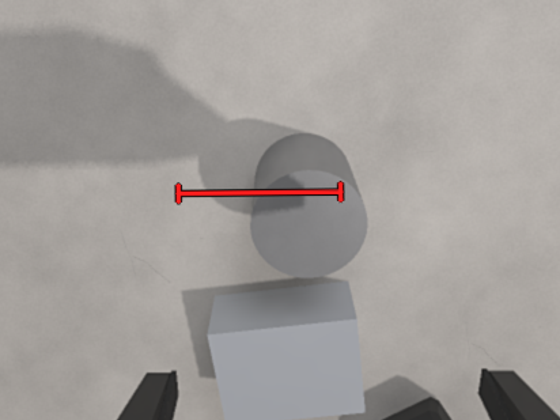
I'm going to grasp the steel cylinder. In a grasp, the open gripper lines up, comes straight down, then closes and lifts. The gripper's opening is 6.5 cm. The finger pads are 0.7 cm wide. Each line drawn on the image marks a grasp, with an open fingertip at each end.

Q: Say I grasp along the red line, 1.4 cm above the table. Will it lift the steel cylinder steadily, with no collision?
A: No.
